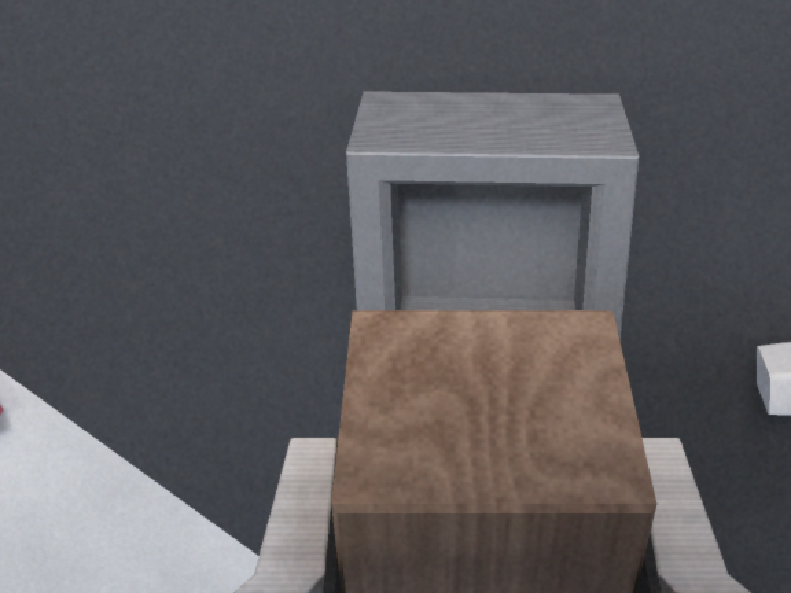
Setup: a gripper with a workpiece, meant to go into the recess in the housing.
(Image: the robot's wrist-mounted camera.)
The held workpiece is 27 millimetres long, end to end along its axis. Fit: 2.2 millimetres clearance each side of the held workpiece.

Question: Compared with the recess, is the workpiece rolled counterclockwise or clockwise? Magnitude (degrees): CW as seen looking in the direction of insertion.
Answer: clockwise, 1°
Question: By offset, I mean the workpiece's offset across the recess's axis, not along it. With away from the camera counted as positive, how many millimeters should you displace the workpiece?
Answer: 15.6 mm
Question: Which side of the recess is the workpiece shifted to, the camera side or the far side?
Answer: The camera side, 15.6 mm.
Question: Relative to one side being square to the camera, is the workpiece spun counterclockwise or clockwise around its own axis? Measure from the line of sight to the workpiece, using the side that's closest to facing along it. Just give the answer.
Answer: clockwise
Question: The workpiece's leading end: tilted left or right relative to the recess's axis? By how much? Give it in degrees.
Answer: left, 3°
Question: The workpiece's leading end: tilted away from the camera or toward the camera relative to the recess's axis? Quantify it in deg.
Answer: toward, 7°
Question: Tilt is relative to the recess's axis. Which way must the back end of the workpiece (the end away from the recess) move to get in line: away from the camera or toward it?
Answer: Toward it
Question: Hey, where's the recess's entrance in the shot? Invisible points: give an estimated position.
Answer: (489, 272)
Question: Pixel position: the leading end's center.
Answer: (478, 390)
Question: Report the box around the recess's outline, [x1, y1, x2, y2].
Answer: [389, 189, 593, 349]
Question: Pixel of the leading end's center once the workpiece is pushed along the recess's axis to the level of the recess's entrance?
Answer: (480, 207)
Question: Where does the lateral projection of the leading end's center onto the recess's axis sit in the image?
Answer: (490, 468)
